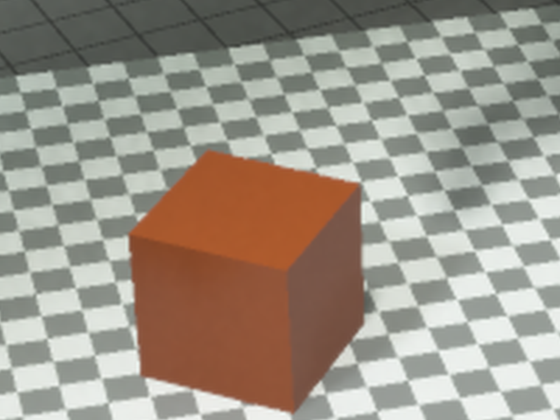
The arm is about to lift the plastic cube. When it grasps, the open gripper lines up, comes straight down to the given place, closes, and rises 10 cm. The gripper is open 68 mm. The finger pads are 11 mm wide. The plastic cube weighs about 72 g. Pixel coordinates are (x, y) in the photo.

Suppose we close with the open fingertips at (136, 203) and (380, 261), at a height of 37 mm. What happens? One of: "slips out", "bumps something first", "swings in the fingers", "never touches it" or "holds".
holds
